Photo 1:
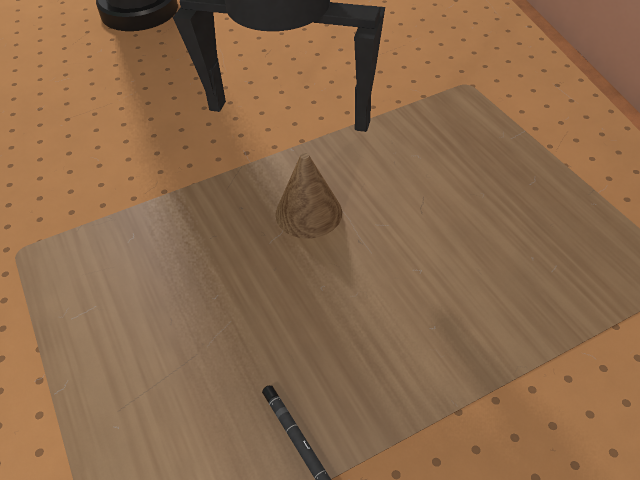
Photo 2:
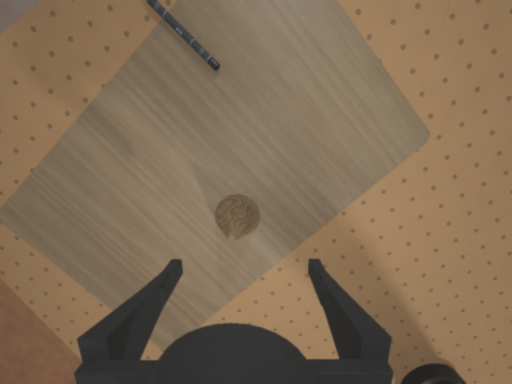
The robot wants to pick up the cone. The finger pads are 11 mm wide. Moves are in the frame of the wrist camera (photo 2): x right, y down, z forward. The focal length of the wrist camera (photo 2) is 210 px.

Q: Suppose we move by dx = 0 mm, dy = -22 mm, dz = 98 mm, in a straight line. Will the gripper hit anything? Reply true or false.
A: true

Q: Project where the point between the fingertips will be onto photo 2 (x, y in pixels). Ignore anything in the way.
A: [249, 221]

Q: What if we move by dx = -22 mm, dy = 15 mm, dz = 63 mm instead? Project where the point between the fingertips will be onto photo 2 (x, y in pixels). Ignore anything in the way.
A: [228, 259]

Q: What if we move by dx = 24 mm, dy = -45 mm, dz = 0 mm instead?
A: [275, 210]
